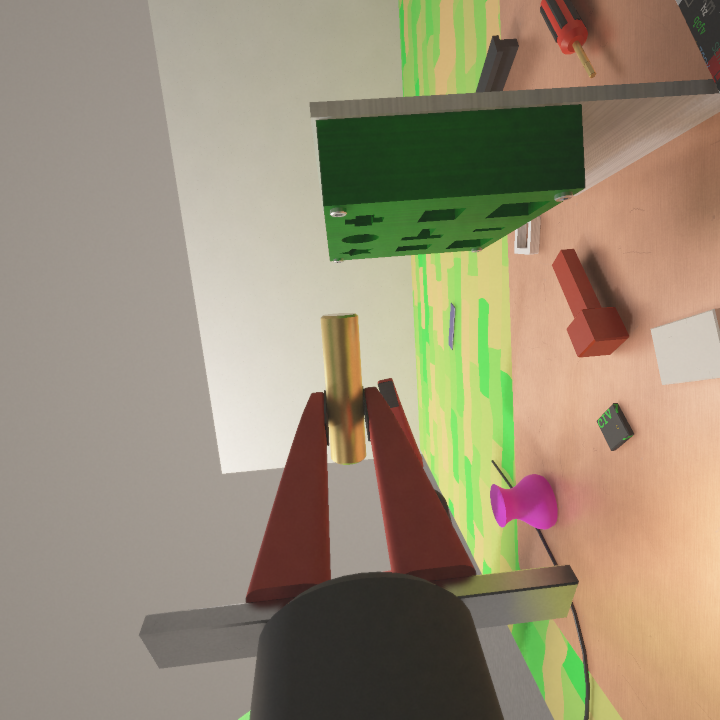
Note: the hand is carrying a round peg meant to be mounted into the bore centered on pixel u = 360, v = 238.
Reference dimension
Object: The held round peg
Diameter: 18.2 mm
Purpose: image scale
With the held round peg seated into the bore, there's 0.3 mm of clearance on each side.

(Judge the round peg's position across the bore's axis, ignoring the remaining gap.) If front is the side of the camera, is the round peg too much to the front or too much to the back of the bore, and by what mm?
Too much to the front, 11.4 mm.

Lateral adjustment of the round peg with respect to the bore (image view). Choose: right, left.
Right

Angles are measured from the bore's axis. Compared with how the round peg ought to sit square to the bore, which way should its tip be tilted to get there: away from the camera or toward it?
Away from the camera
